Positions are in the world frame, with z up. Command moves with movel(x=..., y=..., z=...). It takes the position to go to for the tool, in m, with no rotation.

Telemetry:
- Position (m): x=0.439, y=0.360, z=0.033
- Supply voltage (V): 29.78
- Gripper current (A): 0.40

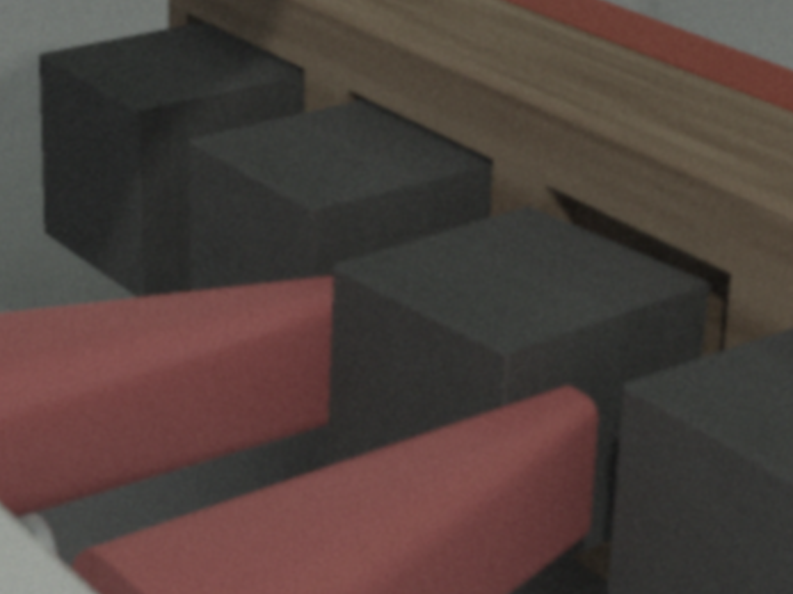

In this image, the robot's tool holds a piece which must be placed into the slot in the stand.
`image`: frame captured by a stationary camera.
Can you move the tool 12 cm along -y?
movel(x=0.439, y=0.240, z=0.033)

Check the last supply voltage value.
29.78 V
